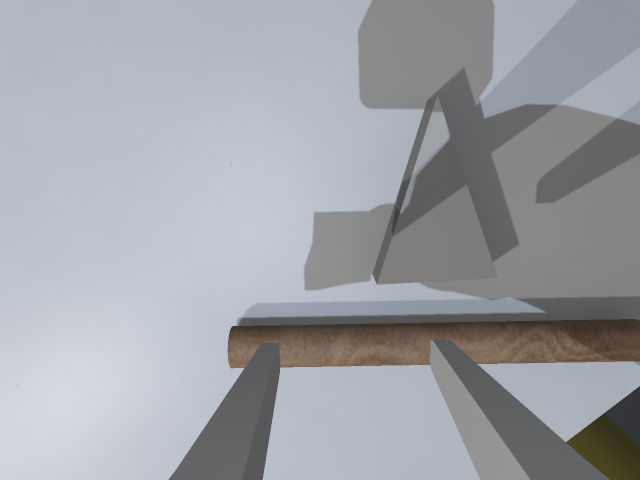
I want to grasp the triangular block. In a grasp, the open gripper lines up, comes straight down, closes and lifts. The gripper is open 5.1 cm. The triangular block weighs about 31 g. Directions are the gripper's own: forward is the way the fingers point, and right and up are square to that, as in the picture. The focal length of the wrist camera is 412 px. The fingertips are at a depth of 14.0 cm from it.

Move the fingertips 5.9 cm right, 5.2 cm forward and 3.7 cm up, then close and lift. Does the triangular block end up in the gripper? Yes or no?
No
